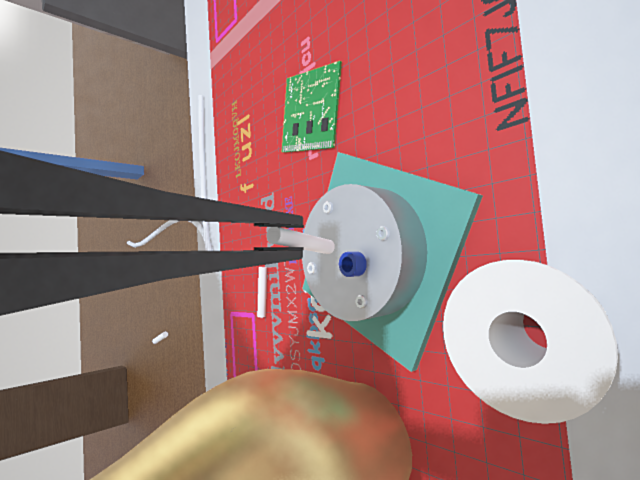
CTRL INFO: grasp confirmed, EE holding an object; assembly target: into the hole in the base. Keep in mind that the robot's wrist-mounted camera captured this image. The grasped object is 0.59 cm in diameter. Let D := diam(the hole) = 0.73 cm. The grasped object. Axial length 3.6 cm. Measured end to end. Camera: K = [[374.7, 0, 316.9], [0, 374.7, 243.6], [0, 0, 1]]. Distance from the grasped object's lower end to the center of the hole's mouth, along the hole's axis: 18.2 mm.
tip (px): (328, 246)
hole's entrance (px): (347, 264)
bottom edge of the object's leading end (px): (328, 254)
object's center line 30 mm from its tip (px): (284, 237)
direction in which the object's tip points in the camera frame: [0.53, 0.12, 0.84]
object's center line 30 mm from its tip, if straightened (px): (267, 247)
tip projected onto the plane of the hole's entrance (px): (358, 246)
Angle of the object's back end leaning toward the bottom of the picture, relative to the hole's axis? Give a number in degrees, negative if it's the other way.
-6
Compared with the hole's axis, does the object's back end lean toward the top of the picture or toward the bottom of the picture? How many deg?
up, 6 degrees
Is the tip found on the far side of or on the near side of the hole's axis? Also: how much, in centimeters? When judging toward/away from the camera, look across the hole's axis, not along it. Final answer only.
near side, 0.7 cm
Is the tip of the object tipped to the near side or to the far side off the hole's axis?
far side
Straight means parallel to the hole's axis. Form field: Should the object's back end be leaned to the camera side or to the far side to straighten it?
The back end should be leaned 16° to the far side.
